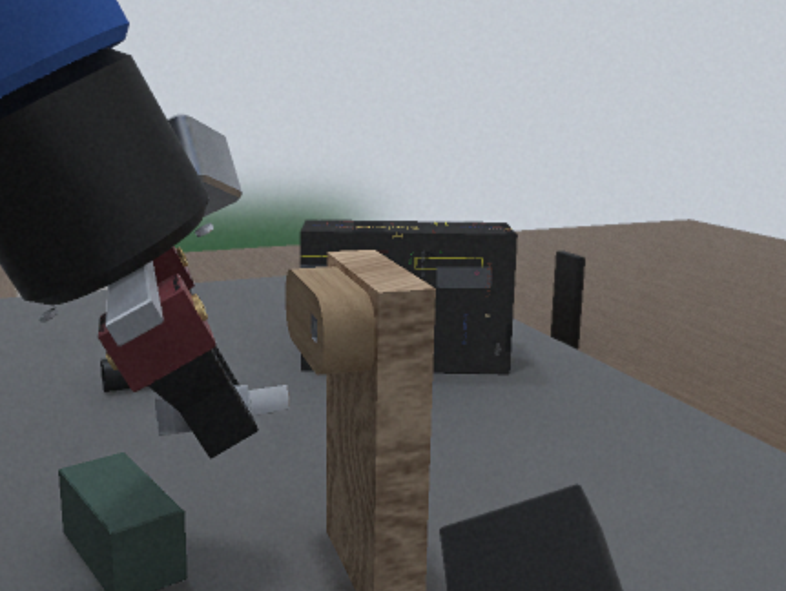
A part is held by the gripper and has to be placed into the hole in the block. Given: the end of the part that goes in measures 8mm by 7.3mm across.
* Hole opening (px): (314, 328)
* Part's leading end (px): (287, 397)
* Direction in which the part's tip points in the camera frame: [0.96, -0.11, 0.27]
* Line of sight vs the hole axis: 76.8°
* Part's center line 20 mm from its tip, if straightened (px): (221, 404)
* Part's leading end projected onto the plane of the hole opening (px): (316, 394)
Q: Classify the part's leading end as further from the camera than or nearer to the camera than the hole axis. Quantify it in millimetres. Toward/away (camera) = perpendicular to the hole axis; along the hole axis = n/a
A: Unclear from this view: somewhere between 2.0 mm further and 12.0 mm further. A closer look or another angle would help.
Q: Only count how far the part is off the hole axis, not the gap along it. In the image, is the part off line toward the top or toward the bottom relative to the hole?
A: Toward the bottom
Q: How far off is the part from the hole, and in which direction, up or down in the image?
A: 20.3 mm down
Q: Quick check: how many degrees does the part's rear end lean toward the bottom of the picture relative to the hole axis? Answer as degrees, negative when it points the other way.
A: 2.8
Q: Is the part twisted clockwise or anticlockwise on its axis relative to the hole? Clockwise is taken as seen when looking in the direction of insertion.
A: Anticlockwise
